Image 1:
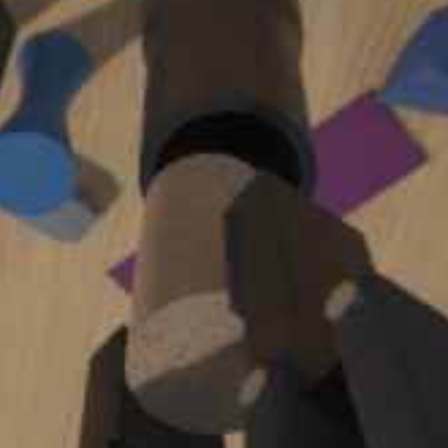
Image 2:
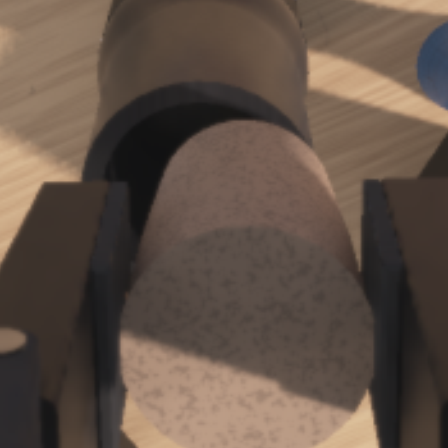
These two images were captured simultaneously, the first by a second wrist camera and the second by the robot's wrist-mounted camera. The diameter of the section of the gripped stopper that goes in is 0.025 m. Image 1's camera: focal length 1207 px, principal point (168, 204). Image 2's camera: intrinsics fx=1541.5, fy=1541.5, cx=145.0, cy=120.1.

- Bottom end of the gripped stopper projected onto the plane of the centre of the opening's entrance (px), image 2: (244, 194)

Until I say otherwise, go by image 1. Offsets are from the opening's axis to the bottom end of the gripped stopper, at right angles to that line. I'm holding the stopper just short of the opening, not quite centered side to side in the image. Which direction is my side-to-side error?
Leftward.

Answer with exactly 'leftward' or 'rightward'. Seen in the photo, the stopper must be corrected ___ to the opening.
rightward
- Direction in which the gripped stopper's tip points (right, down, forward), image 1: [0.00, -0.52, 0.85]
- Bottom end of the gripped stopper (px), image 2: (244, 202)
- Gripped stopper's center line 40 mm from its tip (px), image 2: (246, 332)
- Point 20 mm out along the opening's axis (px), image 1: (229, 238)
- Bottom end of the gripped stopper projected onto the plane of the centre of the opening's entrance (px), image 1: (208, 199)

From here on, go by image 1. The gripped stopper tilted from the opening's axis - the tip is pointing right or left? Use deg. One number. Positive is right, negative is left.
-1
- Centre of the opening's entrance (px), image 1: (227, 176)
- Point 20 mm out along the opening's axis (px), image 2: (198, 255)
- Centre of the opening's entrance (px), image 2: (199, 196)

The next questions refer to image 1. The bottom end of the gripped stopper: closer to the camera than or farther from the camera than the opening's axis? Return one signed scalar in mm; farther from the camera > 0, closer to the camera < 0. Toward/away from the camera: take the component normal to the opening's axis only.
+5

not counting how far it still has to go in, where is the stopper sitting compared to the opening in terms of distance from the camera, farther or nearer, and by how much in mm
farther, 5 mm
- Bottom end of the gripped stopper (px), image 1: (208, 208)
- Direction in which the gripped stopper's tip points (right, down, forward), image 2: [0.06, -0.29, 0.96]
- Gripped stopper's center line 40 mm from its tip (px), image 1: (215, 350)
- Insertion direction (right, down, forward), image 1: [0.02, -0.53, 0.85]

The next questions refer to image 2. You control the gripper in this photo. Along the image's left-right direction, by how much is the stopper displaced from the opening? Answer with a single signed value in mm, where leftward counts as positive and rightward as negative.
-6 mm

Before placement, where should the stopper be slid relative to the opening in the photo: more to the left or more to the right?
It should be slid more to the left.
